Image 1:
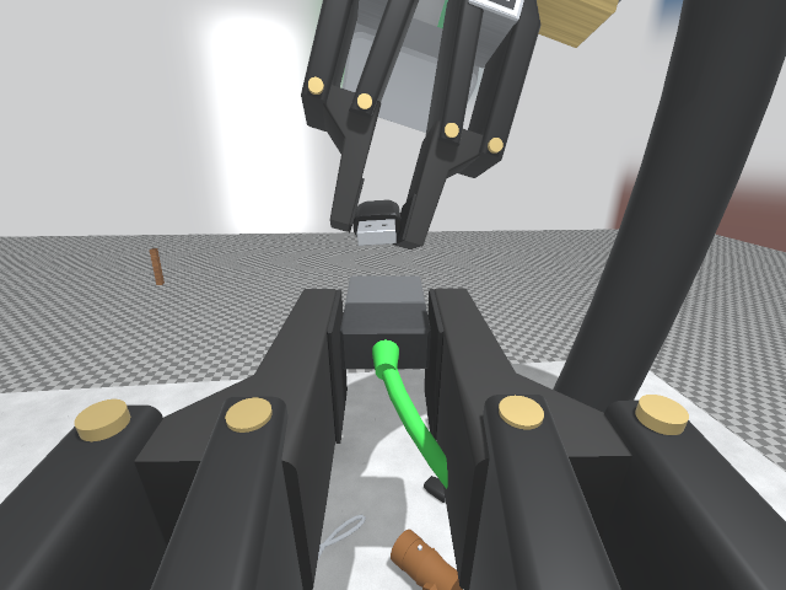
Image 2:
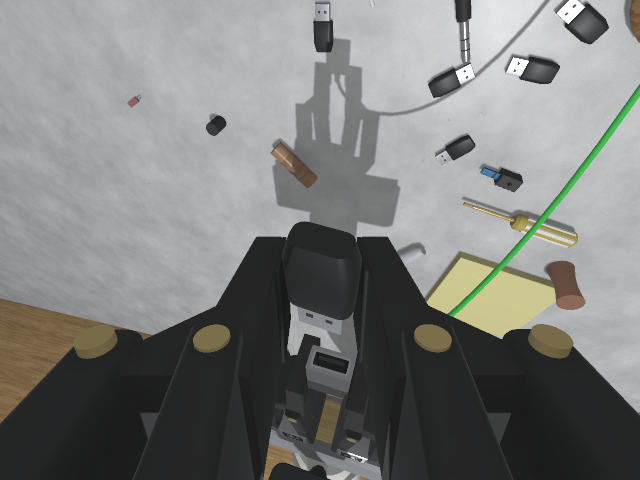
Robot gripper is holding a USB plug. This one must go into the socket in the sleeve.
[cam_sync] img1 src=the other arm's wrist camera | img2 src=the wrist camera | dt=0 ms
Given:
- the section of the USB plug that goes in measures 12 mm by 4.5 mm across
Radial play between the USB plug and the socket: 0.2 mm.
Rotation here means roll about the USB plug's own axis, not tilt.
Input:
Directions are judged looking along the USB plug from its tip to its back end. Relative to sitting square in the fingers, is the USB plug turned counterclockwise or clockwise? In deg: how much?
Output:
counterclockwise, 20°
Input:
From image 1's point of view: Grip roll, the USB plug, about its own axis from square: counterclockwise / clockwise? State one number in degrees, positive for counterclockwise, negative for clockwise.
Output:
20
